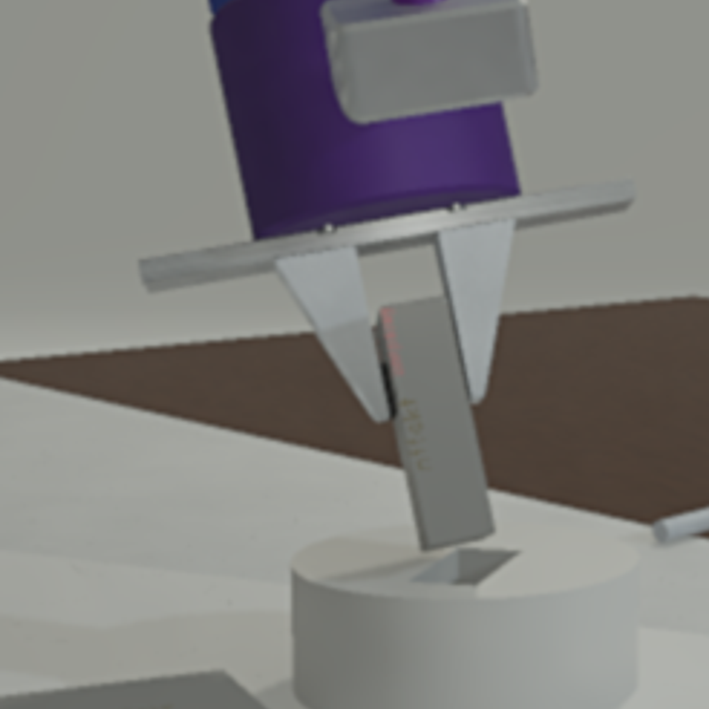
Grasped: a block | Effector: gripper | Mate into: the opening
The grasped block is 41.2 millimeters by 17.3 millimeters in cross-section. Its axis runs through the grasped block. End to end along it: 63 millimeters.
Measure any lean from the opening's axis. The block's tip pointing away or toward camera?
toward

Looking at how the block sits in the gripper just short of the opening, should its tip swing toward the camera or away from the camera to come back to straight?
Its tip should swing 14.1° away from the camera.

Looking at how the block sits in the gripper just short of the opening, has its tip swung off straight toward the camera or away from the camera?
Its tip has swung 14.1° toward the camera.

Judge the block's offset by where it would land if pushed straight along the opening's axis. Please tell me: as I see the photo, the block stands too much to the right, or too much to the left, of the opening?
Too much to the left

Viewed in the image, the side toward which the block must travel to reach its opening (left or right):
Right

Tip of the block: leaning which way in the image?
Right

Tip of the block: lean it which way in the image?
Left

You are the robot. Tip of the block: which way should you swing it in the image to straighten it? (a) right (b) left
b
